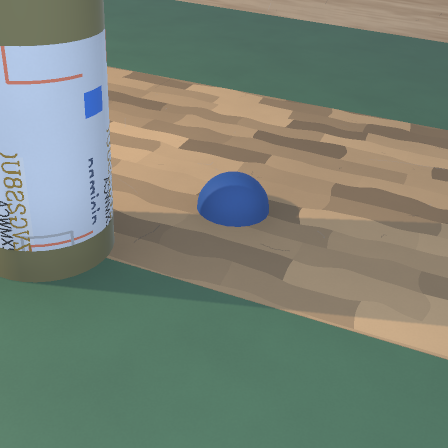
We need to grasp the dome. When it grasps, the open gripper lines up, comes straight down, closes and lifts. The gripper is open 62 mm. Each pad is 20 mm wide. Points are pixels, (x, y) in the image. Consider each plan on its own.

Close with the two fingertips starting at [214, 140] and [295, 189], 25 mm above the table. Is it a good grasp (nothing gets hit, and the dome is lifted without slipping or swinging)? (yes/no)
no

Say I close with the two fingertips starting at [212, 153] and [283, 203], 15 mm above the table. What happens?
It slips out of the fingers as they lift.
